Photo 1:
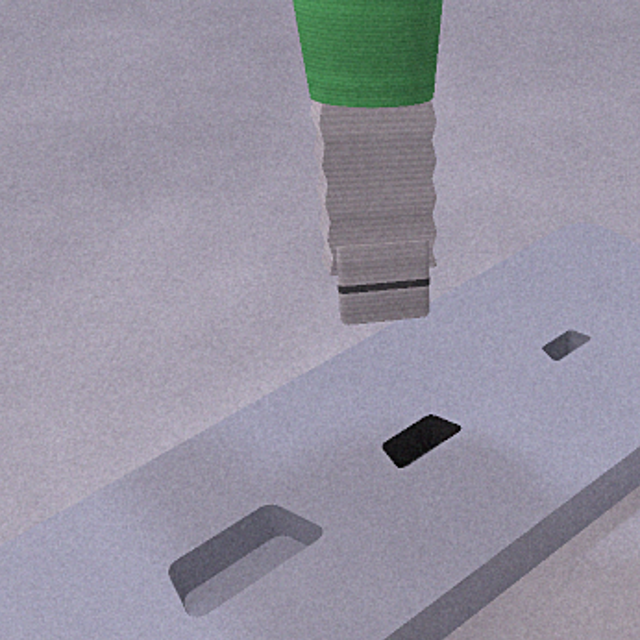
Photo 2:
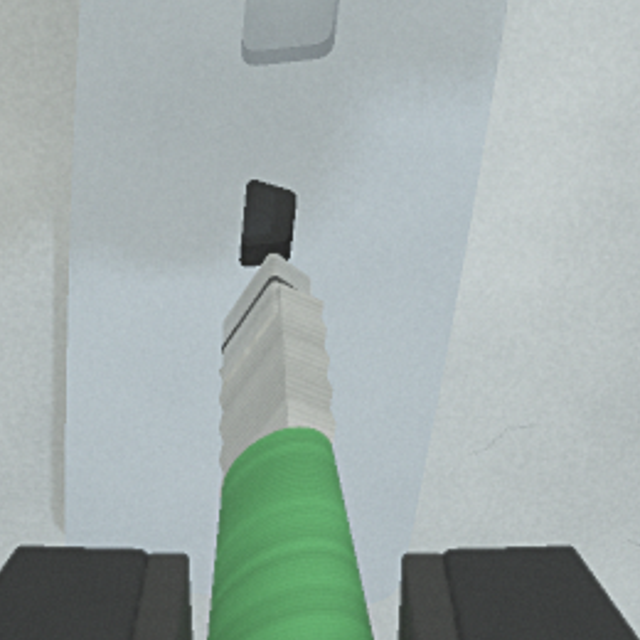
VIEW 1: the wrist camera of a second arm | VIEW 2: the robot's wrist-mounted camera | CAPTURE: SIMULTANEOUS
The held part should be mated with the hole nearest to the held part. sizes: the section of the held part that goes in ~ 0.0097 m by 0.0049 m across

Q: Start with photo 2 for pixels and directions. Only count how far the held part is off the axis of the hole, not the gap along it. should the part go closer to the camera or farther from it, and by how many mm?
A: farther from the camera, 1.8 mm
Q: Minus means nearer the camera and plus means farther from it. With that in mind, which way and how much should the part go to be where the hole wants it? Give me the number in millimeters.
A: +1.8 mm
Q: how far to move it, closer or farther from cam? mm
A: farther, 1.8 mm
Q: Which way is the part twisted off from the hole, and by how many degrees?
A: Clockwise, 23°
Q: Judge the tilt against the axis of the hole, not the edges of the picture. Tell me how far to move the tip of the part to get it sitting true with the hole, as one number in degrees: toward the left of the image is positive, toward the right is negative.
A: -2°
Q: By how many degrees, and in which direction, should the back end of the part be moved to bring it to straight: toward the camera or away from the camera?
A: 12°, toward the camera
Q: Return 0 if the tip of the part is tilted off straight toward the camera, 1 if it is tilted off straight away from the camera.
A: 0
